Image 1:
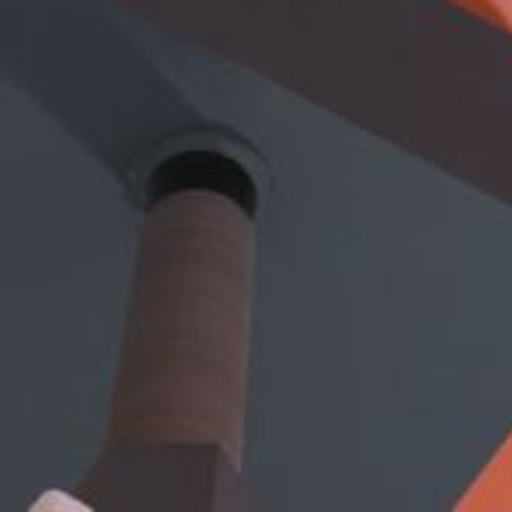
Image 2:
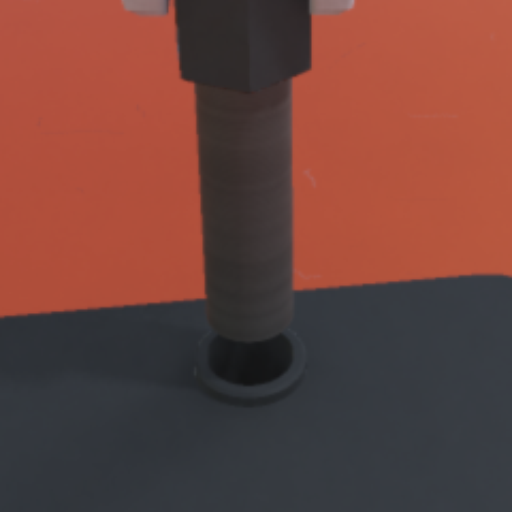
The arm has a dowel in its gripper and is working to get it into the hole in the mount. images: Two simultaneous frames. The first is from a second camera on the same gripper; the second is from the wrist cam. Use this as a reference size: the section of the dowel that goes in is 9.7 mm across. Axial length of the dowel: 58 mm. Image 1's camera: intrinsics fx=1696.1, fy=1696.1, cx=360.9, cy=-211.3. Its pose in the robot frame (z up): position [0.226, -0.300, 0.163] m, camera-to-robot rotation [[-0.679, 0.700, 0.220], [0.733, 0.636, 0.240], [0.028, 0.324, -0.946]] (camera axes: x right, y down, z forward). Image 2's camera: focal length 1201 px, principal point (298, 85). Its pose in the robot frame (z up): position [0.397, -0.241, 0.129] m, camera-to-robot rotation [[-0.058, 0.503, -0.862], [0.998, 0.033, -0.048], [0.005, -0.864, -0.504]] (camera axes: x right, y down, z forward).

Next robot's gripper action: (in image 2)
It's lined up and straight, so guide it straight in.
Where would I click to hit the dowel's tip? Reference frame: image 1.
(197, 239)
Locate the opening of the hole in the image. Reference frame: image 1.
(200, 199)
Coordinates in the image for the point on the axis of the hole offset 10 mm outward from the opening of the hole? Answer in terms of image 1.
(193, 266)
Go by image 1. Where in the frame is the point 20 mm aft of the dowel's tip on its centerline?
(178, 395)
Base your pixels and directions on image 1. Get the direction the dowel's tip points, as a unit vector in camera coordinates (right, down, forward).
[-0.02, -0.32, 0.95]
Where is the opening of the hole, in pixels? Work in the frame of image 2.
(250, 354)
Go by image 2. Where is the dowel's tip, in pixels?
(249, 312)
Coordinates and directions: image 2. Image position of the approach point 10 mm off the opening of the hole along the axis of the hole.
(248, 285)
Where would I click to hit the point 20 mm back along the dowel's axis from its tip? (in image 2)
(245, 163)
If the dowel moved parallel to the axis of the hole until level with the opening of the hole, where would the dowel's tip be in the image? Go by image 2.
(250, 353)
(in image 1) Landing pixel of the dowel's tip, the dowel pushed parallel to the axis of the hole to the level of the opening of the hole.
(201, 199)
